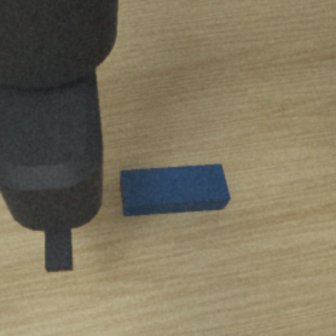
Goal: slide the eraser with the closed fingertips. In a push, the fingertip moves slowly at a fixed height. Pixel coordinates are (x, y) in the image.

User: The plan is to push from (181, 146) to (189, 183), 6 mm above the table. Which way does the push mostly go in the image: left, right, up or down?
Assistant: down

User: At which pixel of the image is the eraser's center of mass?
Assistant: (172, 190)

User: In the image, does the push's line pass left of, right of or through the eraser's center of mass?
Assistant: Right of it

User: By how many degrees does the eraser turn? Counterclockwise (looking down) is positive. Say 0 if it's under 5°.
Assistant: -17
